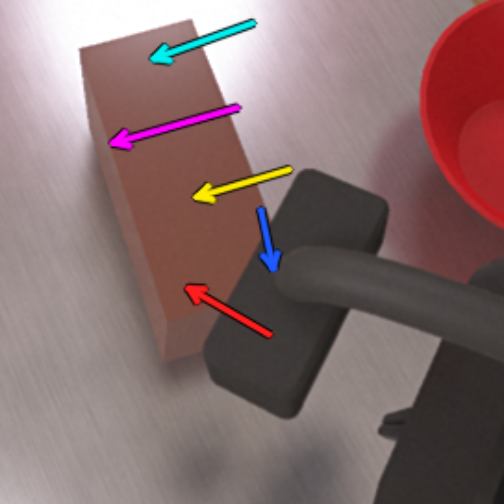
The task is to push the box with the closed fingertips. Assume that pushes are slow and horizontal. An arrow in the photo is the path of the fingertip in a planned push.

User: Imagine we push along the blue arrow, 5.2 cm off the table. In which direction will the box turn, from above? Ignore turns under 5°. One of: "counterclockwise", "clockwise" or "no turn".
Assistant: no turn
